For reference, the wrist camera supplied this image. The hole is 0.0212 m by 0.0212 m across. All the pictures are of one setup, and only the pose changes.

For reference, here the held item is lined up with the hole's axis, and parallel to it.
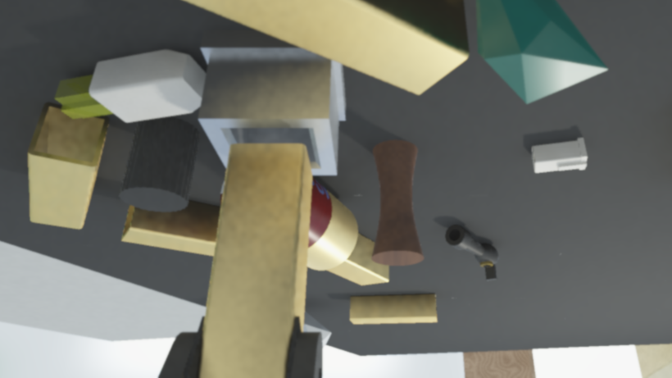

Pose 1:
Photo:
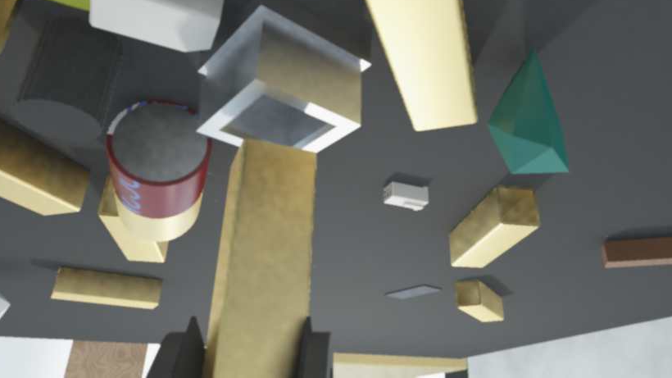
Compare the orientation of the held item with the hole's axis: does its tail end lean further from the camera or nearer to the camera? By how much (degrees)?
0°
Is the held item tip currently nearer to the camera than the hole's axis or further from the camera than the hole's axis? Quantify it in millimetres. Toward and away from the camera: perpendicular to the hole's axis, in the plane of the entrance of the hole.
Further, 3 mm
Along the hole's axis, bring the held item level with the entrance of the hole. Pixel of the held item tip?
(275, 133)
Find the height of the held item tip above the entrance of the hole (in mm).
9 mm

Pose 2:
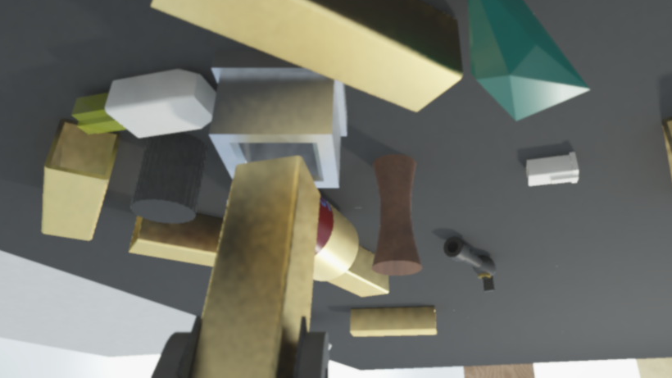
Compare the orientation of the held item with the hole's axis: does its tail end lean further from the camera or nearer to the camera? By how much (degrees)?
Nearer, 12°
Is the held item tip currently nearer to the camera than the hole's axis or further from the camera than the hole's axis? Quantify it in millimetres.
Further, 2 mm
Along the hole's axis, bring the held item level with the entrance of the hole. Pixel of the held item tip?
(280, 167)
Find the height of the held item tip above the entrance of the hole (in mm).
5 mm
